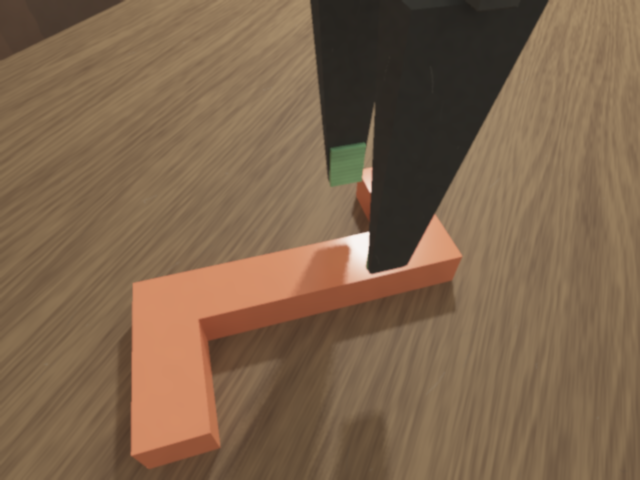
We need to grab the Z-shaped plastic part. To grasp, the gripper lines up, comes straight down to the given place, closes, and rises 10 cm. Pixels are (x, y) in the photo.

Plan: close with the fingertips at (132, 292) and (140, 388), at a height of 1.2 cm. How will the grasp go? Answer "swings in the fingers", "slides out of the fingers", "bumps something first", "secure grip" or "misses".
bumps something first
